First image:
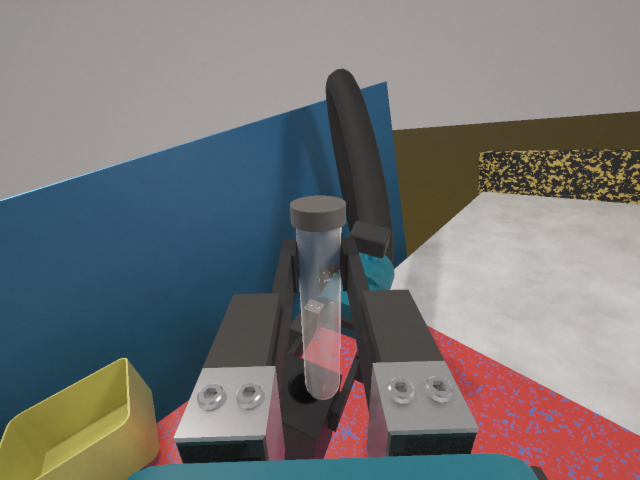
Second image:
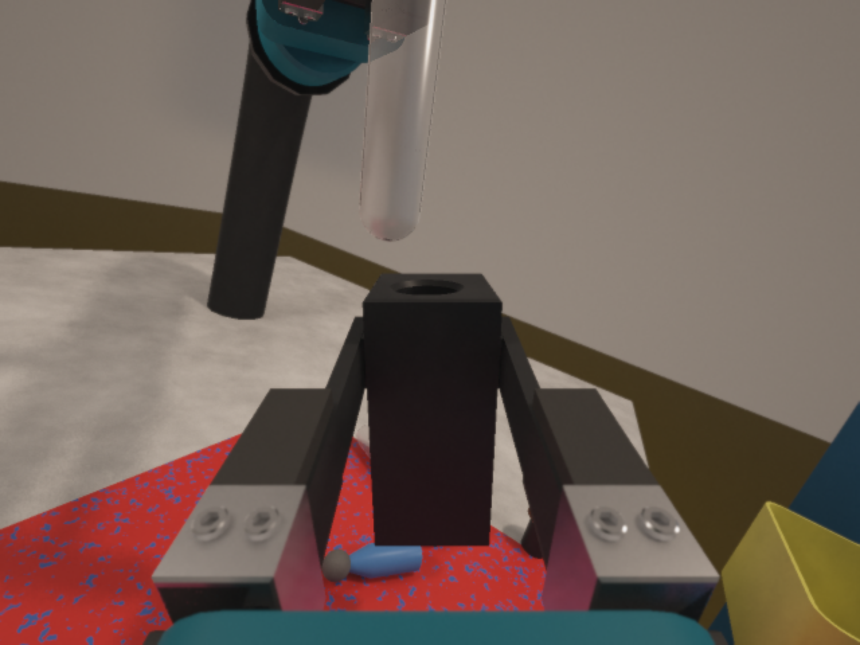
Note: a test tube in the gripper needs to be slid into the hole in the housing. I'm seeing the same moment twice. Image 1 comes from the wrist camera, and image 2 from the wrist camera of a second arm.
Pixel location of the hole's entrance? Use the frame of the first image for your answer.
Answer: [306, 385]
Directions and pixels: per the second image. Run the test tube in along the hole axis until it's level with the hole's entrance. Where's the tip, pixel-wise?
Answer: [388, 282]
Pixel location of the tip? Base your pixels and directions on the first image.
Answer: [322, 392]
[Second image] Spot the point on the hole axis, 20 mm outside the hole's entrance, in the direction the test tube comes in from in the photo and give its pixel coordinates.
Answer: [426, 229]
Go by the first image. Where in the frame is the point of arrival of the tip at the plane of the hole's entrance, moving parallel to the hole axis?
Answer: [321, 405]
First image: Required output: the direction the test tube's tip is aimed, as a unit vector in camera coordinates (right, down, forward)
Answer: [0.02, 0.91, 0.41]
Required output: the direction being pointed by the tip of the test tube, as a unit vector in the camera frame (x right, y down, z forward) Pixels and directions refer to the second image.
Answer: [-0.13, 0.91, 0.39]
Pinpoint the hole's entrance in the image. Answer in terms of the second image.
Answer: [426, 286]
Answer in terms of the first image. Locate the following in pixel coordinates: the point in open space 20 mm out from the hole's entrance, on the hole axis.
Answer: [307, 368]
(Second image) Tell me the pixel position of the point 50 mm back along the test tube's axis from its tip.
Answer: [401, 84]
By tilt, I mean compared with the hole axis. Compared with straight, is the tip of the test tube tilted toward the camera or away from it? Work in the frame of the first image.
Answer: The tip is tilted 8° toward the camera.
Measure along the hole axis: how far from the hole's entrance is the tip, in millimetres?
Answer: 15.7 mm
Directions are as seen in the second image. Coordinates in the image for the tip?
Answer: [387, 240]
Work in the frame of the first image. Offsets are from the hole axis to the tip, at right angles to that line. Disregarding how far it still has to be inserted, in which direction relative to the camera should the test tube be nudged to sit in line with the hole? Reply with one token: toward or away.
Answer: away
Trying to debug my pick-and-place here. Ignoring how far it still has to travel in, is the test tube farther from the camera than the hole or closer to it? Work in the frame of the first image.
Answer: Closer
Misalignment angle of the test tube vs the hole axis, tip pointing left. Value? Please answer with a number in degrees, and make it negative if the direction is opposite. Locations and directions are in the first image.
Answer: -5
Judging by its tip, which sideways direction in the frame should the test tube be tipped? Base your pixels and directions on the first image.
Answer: Left
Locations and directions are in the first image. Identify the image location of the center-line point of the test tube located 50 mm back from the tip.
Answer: [321, 331]
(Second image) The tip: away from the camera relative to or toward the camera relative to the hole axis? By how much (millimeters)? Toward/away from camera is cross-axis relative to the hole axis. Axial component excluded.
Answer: Away, 9.0 mm
